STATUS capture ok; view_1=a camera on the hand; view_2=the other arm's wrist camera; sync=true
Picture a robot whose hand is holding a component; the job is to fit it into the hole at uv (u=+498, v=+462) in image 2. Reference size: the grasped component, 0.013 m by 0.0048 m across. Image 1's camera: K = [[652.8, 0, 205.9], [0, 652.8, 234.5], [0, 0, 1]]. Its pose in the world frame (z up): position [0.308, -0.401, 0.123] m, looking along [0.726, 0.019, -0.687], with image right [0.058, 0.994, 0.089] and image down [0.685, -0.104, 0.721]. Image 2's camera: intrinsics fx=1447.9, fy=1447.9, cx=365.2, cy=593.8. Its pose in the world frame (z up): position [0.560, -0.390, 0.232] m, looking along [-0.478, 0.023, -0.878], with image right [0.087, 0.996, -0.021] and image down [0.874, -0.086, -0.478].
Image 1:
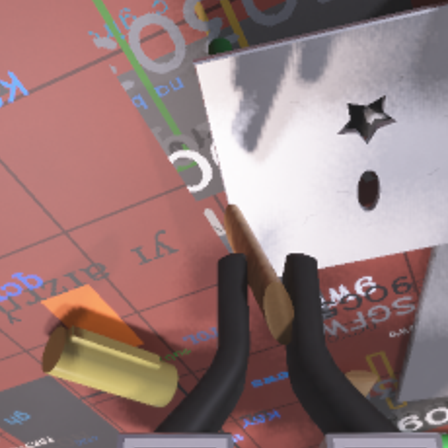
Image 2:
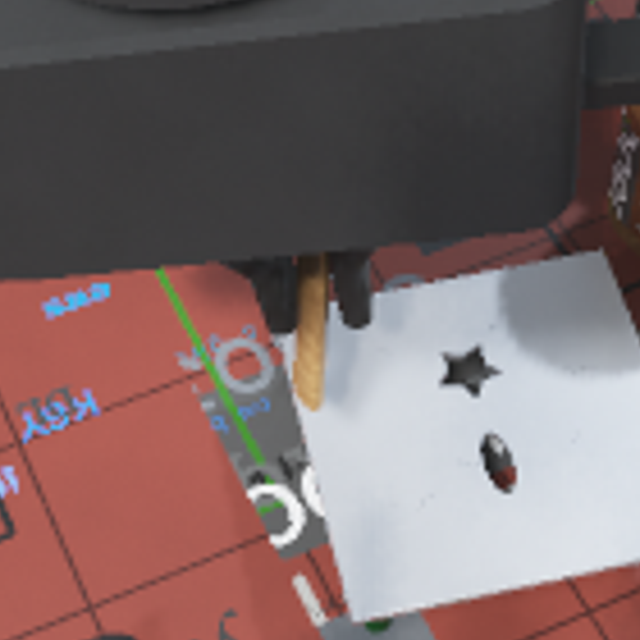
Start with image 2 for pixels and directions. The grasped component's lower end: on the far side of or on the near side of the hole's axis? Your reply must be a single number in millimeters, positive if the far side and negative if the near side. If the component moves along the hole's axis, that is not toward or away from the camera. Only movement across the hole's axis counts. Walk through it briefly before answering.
Image 2: leading end at [308, 389], hole at [498, 462]
Image 1: leading end at [237, 230], hole at [368, 191]
Let g be the gap along the axis, d the offset away from image 2's camera, and s the offset to the right in image 2
s ≈ -33.7 mm
In image 2 it looks 9.3 mm out along the axis: 0.56 g + 0.82 d + 0.09 s = 9.3
In image 1 it looks -2.0 mm out along the axis: 0.72 g - 0.61 d + 0.32 s = -2.0
Solving: g = 15.8 mm, d = 4.2 mm
Answer: 4.2

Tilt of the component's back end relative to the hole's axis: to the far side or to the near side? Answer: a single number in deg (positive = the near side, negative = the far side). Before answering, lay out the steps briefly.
If it were straight, the component would be seen about 37° from end-on
It's seen about 57° from end-on
Its back end leans 57 - 37 = 20° to the far side, so its leading end points to the near side
Answer: -20

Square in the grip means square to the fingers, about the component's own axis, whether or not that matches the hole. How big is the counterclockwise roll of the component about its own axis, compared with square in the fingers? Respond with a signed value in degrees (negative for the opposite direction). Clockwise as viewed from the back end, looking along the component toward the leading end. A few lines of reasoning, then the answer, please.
Across its leading end, its midline runs from [294, 390] to [321, 388]
Square in the fingers, that would run from [294, 389] to [322, 390]
So it's rolled about 14° counterclockwise
Answer: 14

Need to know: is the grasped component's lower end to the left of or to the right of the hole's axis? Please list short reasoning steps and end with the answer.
Leading end at [308, 389], hole at [498, 462]
Gap along the axis ≈ 15.8 mm
Pushed straight in, it lands at [313, 441]
Its miss has a component of 185.5 px left
Scale that way ≈ 5.5 px/mm
Offset = 185.5 / 5.5 = 33.7 mm
Answer: Left

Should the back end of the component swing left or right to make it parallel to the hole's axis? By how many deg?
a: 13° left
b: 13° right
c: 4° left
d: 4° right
c

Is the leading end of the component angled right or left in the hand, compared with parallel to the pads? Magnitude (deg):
Left, 10°
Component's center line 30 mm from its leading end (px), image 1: [275, 305]
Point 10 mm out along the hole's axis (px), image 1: [380, 221]
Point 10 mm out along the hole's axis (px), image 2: [502, 430]
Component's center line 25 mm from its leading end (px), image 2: [313, 259]
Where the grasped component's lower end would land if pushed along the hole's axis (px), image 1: [228, 180]
